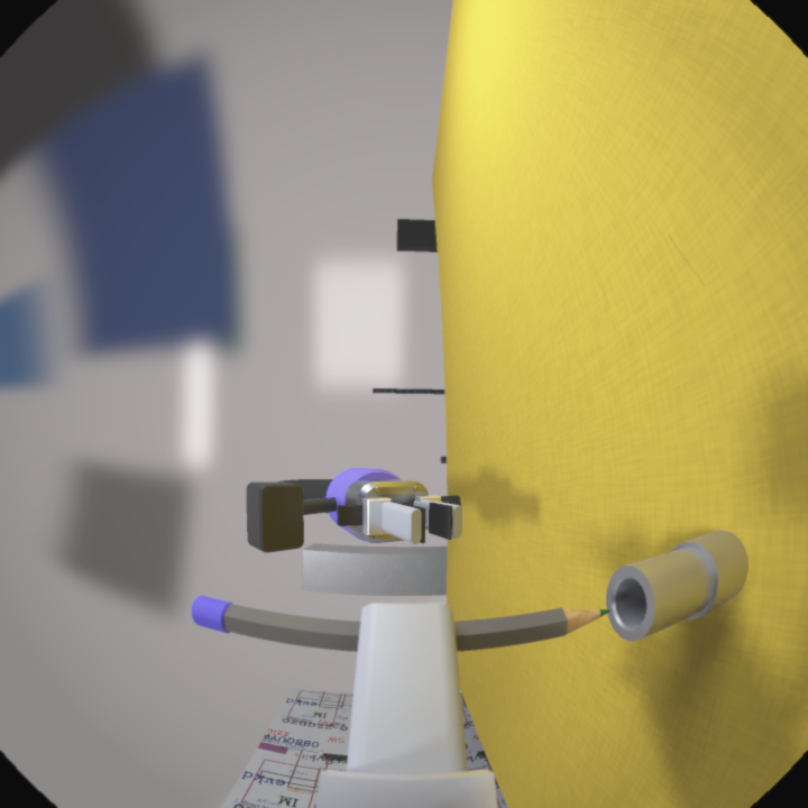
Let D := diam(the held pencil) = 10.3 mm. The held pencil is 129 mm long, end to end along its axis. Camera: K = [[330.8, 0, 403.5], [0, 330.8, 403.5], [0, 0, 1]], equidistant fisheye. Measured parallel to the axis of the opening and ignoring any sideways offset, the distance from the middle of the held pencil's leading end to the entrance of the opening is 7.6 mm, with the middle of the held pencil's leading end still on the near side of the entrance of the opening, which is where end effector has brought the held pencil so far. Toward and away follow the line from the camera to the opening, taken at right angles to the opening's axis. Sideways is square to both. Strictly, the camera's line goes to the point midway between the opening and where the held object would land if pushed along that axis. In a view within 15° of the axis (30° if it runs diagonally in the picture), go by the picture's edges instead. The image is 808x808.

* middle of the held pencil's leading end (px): [609, 610]
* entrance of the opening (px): [628, 603]
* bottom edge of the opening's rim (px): [632, 628]
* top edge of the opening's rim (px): [623, 579]
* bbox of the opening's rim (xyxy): [613, 578, 645, 628]
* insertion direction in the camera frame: [1.00, 0.01, 0.03]
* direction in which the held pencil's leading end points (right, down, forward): [1.00, 0.00, -0.01]
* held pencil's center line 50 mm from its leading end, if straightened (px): [455, 638]
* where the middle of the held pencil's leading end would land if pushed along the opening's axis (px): [627, 605]
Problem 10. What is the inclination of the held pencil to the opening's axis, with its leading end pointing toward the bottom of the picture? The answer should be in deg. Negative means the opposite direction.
0.6
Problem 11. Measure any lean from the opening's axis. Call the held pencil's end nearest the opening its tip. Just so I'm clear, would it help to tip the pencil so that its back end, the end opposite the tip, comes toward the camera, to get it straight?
Yes
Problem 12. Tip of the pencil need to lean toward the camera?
No
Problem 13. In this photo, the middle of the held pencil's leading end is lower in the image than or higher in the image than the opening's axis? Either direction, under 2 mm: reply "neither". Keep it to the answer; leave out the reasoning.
neither
